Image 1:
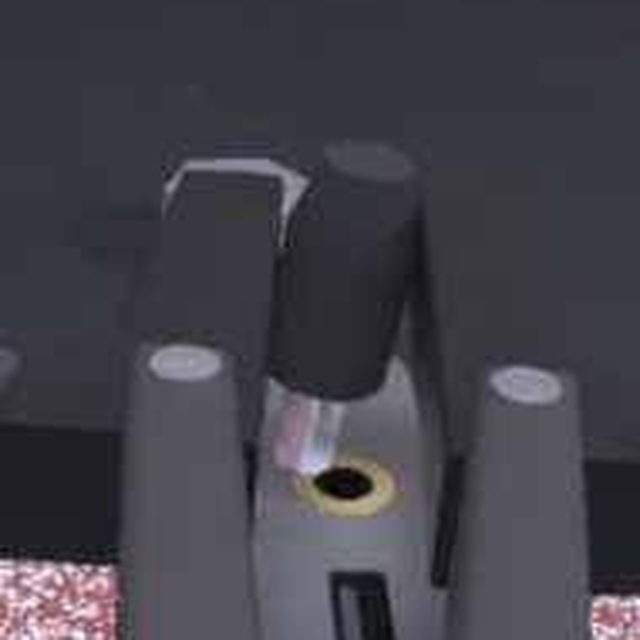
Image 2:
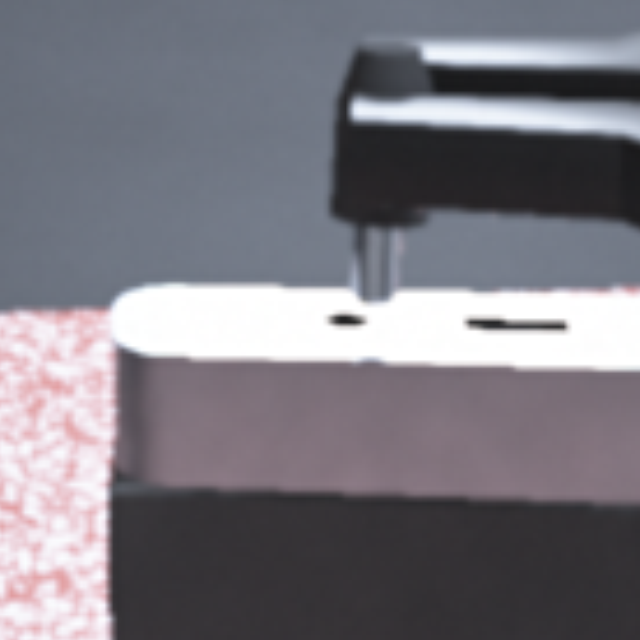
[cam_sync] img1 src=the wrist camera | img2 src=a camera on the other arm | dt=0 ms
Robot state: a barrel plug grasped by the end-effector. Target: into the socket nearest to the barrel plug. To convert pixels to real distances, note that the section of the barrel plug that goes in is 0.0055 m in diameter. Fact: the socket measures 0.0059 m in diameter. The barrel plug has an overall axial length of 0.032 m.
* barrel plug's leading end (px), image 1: [301, 462]
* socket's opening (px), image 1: [343, 483]
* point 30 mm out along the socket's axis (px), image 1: [376, 201]
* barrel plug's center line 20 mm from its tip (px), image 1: [342, 279]
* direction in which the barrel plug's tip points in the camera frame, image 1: [-0.19, 0.86, 0.48]
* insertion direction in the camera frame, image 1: [-0.09, 0.89, 0.45]
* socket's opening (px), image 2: [346, 320]
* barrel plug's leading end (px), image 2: [373, 304]
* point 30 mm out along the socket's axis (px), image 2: [349, 88]
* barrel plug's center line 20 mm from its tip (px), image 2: [383, 142]
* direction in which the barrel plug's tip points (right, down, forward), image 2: [-0.02, 0.98, 0.19]
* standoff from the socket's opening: 4 mm
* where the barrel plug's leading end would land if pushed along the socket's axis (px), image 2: [372, 336]
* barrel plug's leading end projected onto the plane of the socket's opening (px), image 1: [297, 499]
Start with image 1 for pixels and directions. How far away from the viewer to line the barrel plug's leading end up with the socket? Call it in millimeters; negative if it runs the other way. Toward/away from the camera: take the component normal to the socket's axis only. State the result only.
+4
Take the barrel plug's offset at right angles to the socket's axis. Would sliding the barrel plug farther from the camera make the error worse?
No
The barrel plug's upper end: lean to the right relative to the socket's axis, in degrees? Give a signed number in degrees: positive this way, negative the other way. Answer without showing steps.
+5.8
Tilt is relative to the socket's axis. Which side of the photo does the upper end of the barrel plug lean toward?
The right.
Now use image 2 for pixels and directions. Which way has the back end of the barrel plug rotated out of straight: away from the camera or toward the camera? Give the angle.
Away from the camera, 5.7°
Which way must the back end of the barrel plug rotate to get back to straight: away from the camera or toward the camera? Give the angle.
Toward the camera, 5.7°
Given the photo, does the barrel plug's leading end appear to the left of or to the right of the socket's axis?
right
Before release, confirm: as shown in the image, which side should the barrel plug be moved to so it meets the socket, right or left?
Left
